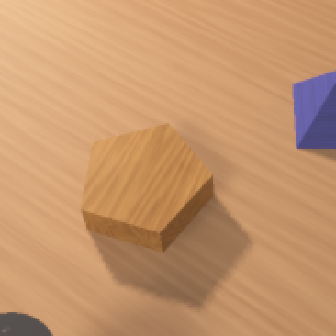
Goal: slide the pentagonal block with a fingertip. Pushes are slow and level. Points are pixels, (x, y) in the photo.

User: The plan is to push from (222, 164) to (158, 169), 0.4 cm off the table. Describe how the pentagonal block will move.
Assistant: It slides, and turns counterclockwise by about 15° (seen from above).
